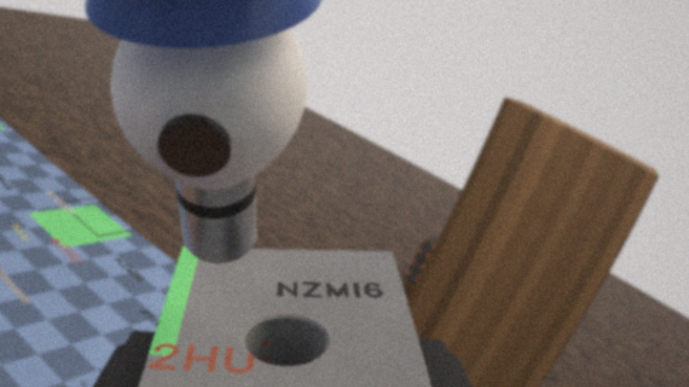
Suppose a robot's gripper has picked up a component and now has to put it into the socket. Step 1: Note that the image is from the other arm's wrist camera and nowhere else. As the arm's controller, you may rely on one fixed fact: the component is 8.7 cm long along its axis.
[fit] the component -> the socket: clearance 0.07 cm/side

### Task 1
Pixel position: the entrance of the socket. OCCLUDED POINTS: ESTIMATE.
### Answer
(285, 338)

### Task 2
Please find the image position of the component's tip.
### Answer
(220, 237)

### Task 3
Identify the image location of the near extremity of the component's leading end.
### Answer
(218, 263)

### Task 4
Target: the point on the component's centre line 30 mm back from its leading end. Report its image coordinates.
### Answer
(205, 33)

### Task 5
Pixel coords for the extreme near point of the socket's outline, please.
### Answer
(287, 364)

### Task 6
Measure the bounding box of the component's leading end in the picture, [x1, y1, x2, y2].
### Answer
[185, 212, 254, 263]

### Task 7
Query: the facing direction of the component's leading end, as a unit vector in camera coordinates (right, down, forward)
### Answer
[0.00, 0.76, 0.65]

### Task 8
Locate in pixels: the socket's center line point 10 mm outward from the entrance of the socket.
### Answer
(287, 275)

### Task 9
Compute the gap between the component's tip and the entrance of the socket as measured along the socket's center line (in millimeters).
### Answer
13 mm

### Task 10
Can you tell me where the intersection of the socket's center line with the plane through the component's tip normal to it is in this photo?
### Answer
(288, 256)

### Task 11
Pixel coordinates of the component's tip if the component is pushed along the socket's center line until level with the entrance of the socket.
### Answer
(222, 317)

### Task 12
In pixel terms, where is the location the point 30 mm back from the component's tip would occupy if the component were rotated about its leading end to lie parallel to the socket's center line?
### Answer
(216, 5)

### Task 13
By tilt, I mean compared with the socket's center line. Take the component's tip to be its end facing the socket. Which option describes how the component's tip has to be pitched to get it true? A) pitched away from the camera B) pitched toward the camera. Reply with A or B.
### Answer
B

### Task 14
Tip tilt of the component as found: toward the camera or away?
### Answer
As found, the tip is tilted 20° away from the camera.

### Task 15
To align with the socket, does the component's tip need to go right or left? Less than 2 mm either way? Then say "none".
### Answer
Right

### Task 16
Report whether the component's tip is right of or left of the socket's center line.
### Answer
Left

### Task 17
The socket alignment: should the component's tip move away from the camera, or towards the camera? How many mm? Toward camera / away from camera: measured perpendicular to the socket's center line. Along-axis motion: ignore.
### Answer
Towards, 5 mm
